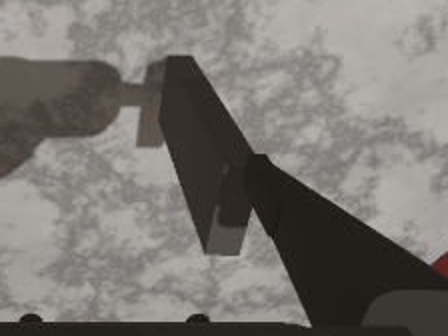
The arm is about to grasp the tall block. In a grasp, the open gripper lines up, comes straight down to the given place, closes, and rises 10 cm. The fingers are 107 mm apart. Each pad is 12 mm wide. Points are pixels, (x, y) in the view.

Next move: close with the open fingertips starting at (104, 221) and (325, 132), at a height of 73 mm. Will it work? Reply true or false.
true
